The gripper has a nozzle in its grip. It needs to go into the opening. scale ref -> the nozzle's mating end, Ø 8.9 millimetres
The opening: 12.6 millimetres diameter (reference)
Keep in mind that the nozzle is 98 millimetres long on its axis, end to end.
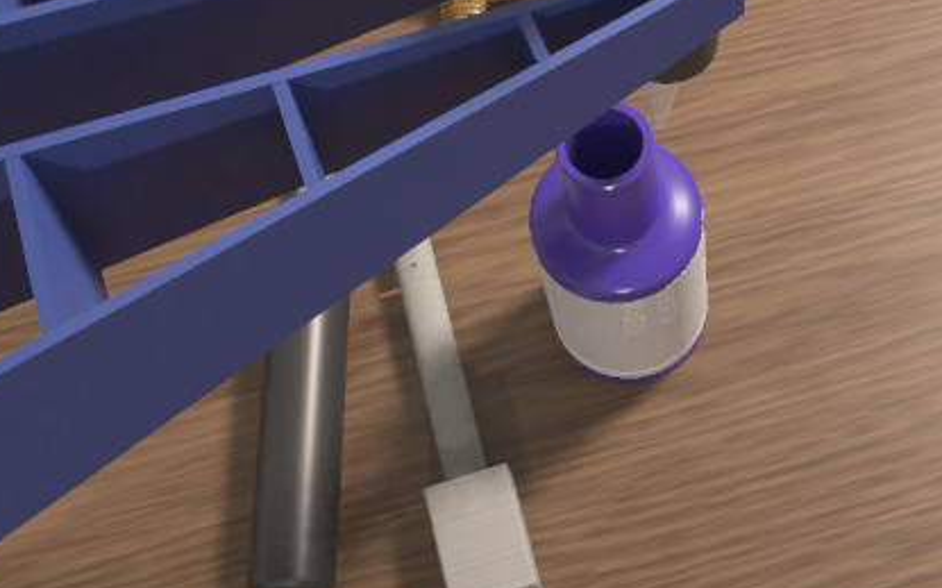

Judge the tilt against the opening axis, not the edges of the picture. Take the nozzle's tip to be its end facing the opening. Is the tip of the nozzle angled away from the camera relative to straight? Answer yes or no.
no

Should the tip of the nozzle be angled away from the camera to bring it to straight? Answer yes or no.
yes

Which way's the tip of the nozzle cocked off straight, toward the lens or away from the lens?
Toward

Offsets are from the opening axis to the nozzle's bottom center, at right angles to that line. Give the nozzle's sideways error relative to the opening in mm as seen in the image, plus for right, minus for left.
+8.7 mm

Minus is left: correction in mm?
-8.7 mm

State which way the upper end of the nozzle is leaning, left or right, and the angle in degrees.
Right, 5 degrees

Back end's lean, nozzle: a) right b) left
a

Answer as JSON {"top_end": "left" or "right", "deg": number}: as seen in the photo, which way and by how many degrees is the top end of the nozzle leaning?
{"top_end": "right", "deg": 5}
